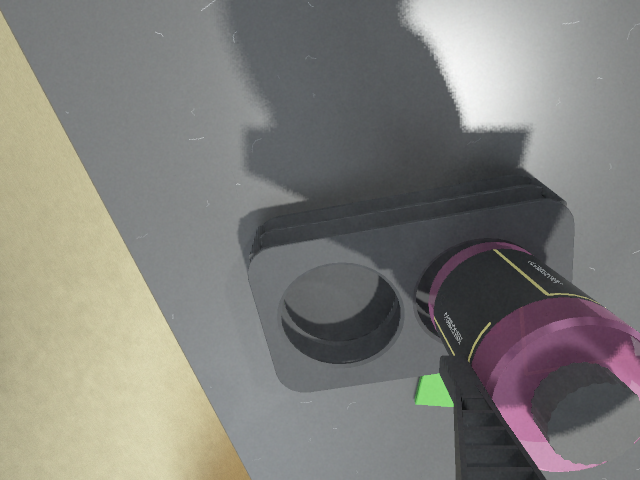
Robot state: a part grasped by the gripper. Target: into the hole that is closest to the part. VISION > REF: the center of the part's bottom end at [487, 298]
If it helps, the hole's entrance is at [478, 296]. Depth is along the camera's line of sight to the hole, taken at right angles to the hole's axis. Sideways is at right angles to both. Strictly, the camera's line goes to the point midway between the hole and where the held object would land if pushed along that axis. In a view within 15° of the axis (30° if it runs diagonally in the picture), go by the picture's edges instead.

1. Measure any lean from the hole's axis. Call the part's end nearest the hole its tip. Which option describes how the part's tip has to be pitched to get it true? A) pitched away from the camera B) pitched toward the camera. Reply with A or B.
B
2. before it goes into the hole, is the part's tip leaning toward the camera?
no
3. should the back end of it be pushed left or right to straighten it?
left
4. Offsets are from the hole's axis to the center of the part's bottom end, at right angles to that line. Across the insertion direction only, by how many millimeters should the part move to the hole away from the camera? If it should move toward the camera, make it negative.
+1.0 mm
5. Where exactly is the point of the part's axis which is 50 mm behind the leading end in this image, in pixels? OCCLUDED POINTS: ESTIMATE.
[528, 346]
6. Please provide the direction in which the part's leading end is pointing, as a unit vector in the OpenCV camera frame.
[-0.01, -0.29, 0.96]
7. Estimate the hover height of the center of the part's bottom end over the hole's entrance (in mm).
5.7 mm
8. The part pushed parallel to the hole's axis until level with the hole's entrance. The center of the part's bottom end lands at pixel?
[484, 292]
